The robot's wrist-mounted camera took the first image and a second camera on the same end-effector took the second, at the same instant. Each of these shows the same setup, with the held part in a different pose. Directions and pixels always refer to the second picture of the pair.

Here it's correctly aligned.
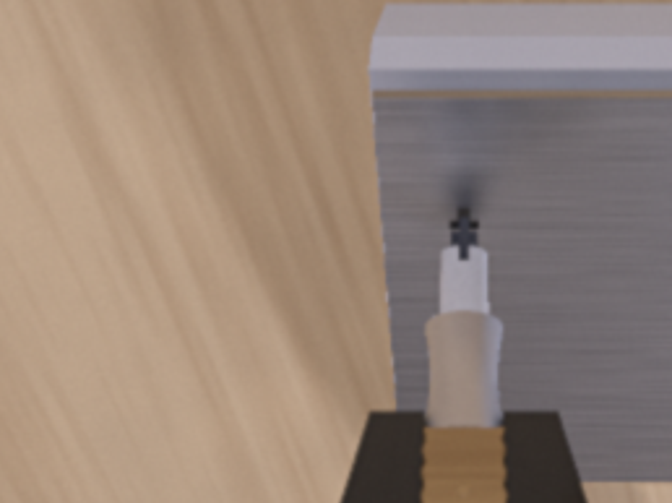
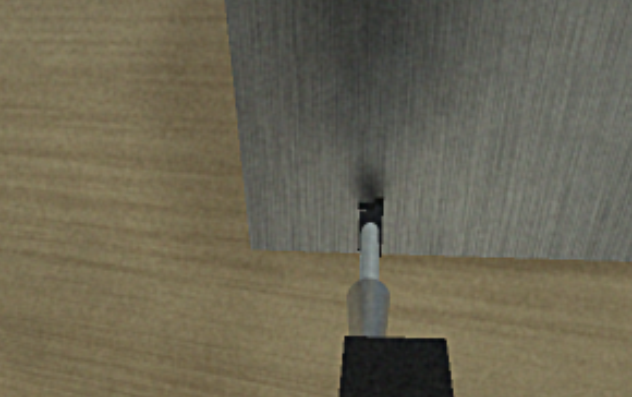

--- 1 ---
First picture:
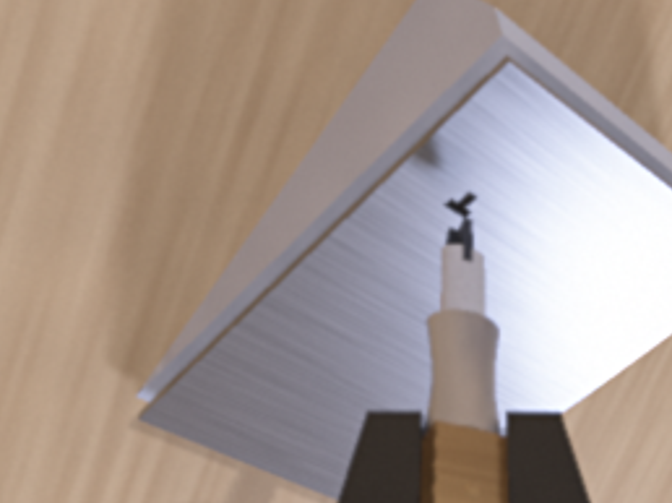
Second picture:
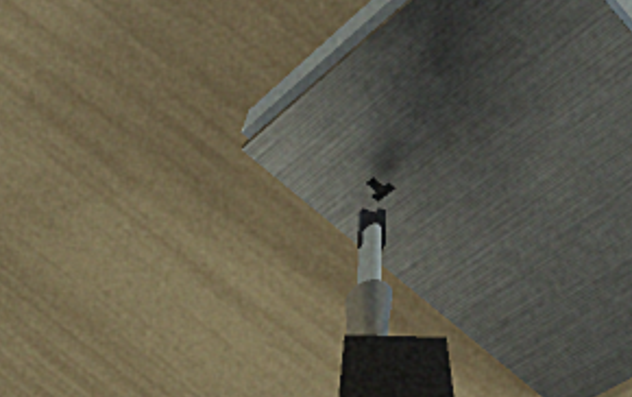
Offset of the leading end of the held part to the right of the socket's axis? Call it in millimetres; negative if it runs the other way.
-0.9
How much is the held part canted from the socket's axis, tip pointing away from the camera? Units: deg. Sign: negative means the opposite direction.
-7
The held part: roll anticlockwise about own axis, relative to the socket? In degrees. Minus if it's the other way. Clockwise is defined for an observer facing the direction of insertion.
+23
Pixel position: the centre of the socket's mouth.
(378, 187)
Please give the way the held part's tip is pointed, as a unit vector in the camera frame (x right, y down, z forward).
[0.00, -0.70, 0.71]

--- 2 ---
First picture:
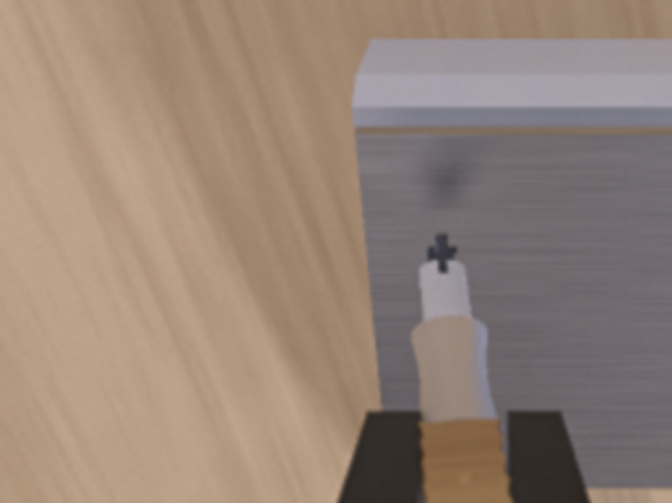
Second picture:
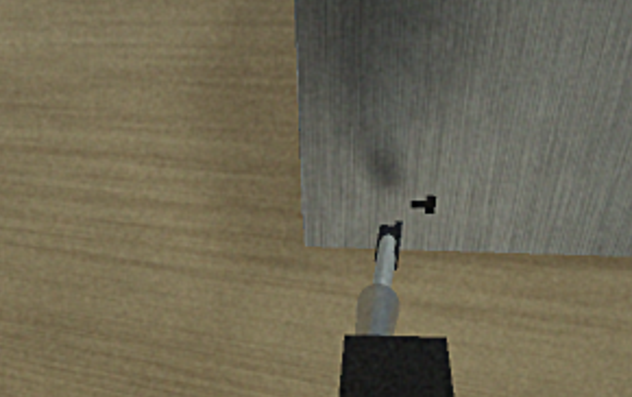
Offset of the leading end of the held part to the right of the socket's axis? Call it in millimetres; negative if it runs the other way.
-5.9
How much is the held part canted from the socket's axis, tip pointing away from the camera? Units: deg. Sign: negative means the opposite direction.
+5
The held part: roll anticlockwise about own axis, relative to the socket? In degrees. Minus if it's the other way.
0
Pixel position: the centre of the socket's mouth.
(423, 204)
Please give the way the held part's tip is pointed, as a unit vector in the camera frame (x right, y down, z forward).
[0.10, -0.63, 0.77]

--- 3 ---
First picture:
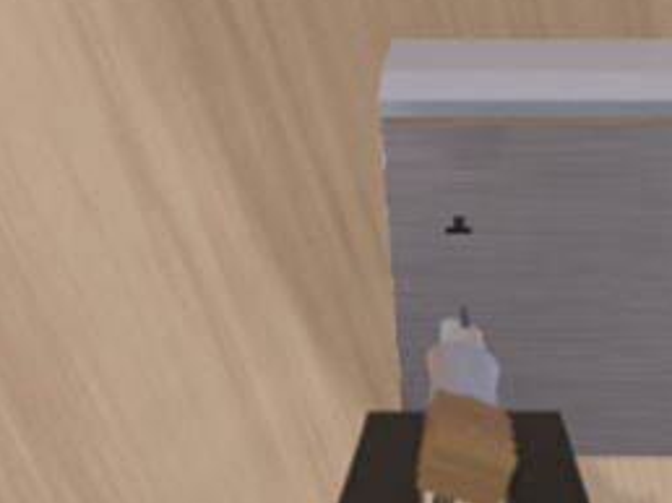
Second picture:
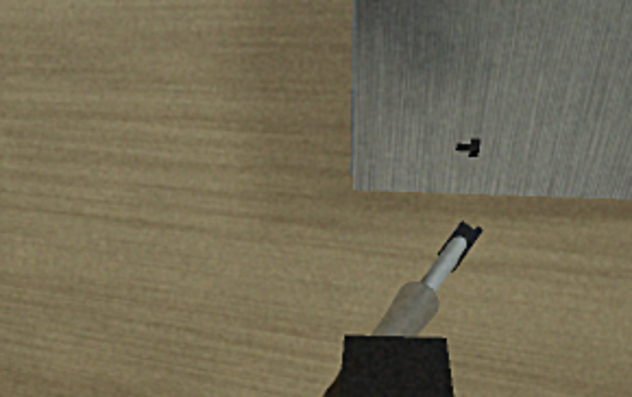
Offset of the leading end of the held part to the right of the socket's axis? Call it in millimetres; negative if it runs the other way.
-1.1
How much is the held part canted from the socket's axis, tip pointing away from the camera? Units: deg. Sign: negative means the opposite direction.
+7
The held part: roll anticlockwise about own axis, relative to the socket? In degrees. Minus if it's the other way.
-19
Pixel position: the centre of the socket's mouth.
(467, 147)
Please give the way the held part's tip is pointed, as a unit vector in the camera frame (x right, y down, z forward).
[0.49, -0.59, 0.65]

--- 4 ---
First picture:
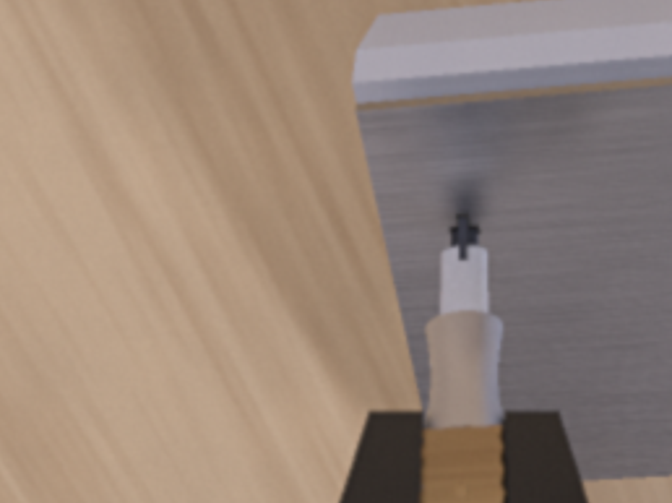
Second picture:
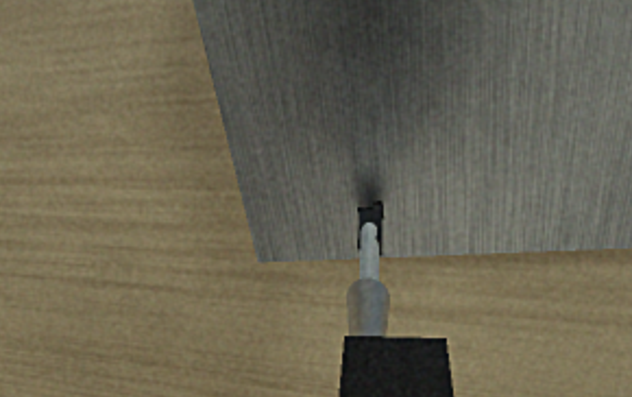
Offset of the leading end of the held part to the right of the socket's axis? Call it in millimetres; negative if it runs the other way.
0.0
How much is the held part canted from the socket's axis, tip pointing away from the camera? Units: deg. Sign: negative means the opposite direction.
0
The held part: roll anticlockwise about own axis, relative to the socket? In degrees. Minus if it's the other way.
0
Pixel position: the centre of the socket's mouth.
(370, 210)
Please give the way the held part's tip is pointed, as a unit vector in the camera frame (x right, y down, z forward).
[0.00, -0.70, 0.71]

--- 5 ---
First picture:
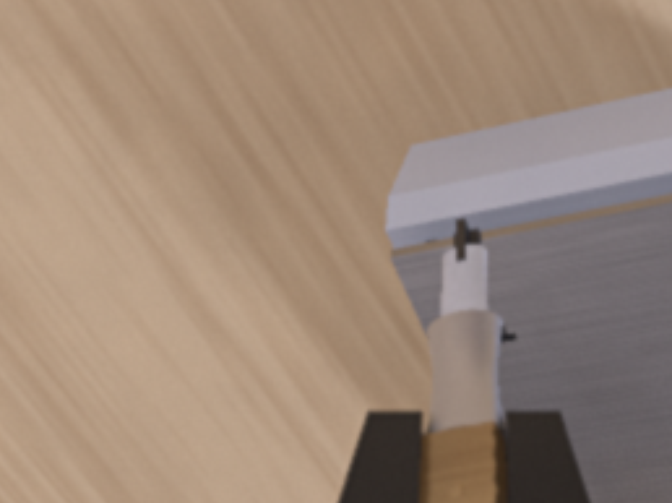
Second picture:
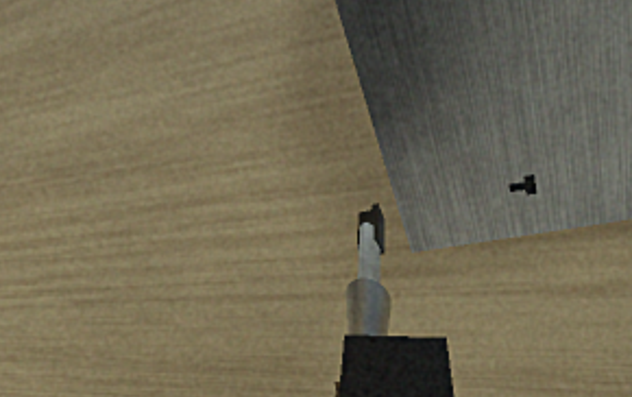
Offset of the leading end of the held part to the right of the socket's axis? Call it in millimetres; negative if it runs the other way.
-26.6
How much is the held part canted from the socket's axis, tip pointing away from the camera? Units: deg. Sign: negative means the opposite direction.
0
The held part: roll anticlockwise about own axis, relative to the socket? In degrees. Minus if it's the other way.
+3
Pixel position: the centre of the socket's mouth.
(522, 186)
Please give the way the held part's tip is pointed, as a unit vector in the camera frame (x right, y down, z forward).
[0.00, -0.70, 0.71]
